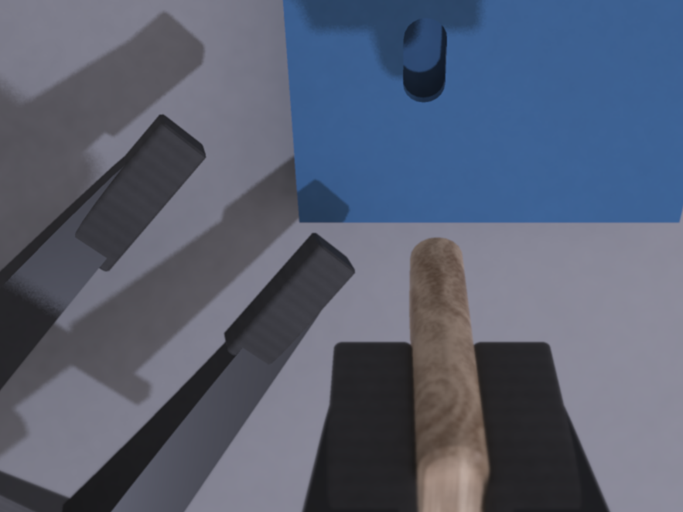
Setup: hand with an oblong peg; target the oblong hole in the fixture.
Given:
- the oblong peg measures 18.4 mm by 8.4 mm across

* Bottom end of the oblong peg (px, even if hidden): [435, 280]
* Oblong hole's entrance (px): [424, 61]
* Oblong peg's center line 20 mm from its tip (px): [441, 365]
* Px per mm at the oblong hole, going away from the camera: 4.4
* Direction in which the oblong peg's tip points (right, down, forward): [0.00, -0.58, 0.81]
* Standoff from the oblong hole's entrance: 60.4 mm
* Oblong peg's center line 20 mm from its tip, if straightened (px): [441, 365]
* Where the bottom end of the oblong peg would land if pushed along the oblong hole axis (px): [422, 114]
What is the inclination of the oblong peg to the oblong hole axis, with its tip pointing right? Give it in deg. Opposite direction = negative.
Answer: 0
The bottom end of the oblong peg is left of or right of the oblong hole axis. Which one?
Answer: Left
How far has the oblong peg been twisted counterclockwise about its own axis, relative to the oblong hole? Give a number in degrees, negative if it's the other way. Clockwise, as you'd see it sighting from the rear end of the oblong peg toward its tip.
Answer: 0
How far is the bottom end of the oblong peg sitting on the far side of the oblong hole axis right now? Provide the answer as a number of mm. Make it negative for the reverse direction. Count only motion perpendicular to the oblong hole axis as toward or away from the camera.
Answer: 12.4
